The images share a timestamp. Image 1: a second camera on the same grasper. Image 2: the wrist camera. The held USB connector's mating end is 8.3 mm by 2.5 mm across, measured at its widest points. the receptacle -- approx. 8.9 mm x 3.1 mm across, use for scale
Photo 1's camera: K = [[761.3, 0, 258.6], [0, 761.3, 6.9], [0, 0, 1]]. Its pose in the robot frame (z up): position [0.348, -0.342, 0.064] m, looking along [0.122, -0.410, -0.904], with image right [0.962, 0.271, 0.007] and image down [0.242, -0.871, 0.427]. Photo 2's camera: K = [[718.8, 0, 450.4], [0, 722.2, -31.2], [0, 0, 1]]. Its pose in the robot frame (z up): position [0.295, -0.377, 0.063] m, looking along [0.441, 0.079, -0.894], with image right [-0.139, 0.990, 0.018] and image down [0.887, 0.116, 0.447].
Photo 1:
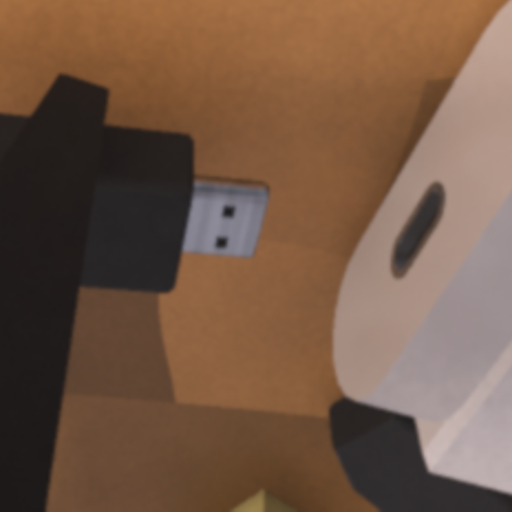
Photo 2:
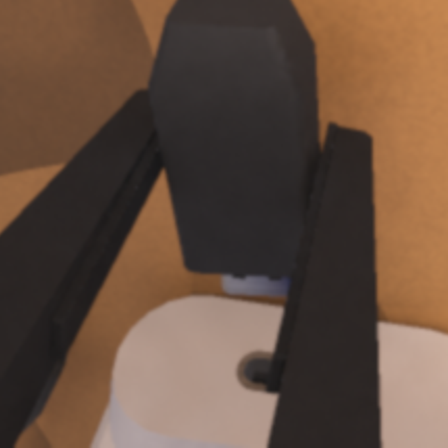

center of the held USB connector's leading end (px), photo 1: (260, 220)
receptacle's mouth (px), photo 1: (417, 230)
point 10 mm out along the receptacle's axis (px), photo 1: (317, 198)
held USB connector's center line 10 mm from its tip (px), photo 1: (150, 210)
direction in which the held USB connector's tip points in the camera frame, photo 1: [0.98, 0.14, 0.16]
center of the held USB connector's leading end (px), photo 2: (262, 286)
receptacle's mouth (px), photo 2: (283, 374)
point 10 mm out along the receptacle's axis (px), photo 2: (296, 316)
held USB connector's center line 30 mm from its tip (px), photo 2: (235, 60)
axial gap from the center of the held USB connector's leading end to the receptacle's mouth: 13.8 mm
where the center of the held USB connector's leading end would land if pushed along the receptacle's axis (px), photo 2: (246, 368)
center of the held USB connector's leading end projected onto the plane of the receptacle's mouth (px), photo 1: (396, 263)
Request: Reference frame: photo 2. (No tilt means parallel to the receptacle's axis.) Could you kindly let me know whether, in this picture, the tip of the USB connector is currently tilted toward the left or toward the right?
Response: The tip is tilted toward the right.
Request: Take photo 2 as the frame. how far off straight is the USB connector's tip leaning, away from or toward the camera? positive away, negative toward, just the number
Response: +4°
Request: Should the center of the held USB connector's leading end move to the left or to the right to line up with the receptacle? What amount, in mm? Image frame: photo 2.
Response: right, 4.2 mm
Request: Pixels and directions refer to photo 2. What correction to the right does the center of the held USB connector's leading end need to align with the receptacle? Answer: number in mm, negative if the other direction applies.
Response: 4.2
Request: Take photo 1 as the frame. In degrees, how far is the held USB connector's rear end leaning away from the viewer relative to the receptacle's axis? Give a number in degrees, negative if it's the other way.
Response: 3
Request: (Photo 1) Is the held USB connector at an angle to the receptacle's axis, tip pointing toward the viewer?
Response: yes
